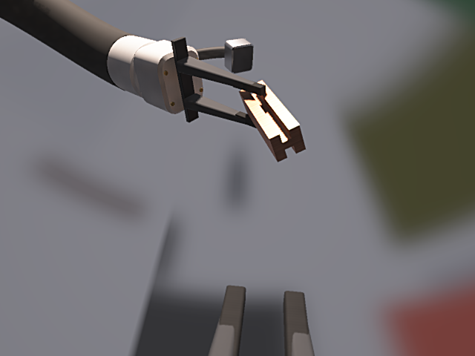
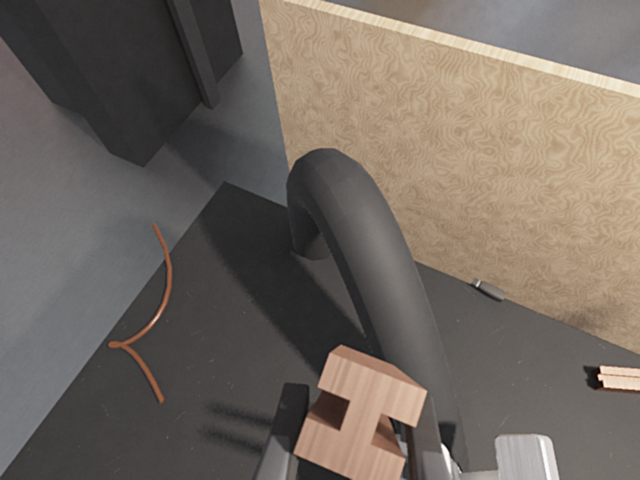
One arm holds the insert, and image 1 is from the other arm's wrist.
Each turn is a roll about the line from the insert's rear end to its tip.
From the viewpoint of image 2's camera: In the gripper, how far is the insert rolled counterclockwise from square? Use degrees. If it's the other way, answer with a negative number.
-16
